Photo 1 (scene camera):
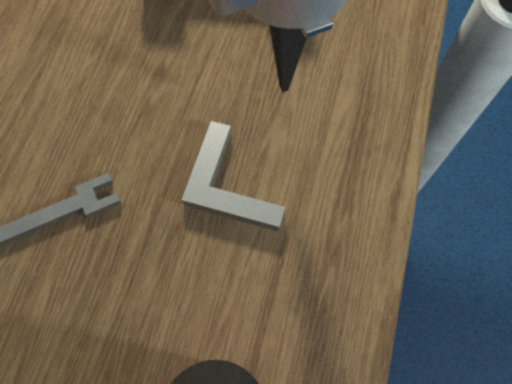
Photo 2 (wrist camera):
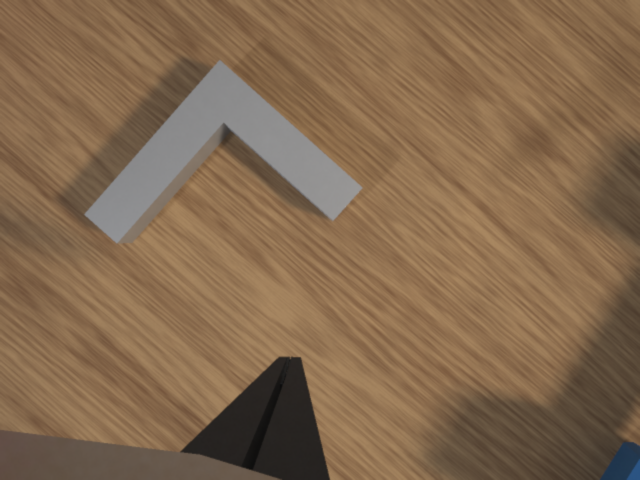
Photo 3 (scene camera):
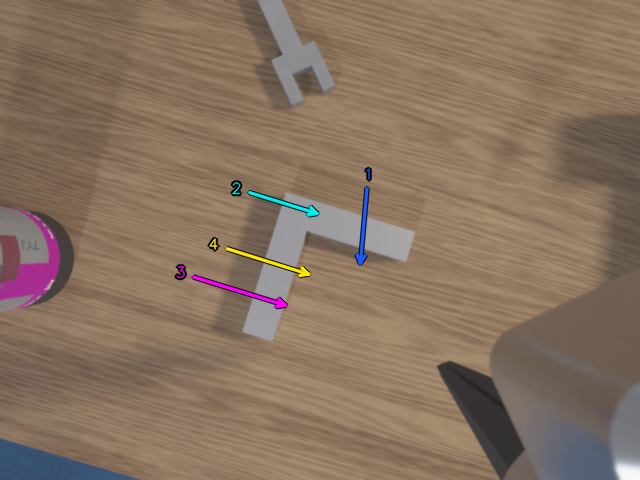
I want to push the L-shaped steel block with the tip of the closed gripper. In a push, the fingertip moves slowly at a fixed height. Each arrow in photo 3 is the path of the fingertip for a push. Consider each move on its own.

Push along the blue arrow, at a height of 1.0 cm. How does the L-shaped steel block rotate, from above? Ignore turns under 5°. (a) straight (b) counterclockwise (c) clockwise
c

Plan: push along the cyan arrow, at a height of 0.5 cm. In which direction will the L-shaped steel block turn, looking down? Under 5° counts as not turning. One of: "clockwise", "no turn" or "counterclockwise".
clockwise
